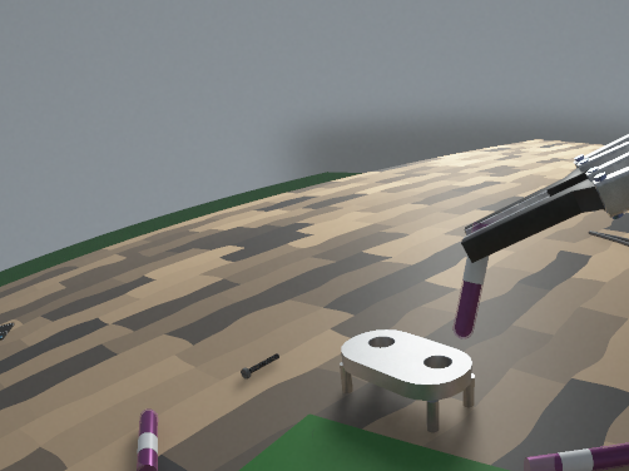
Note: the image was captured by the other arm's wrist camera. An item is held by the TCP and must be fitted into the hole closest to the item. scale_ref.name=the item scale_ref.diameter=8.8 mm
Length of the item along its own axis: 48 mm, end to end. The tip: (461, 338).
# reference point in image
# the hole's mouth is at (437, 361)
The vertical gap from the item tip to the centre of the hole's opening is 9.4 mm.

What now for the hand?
Tilt the item's upper end 12.1° to the left and 13.6° nearer to the camera, pivoting on its tip. Shift the item 10 mm to the left and 3 mm nearer to the camera. Then guide it straight in.
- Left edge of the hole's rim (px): (423, 361)
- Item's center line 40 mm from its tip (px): (480, 244)
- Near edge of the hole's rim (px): (437, 368)
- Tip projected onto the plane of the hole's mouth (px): (461, 358)
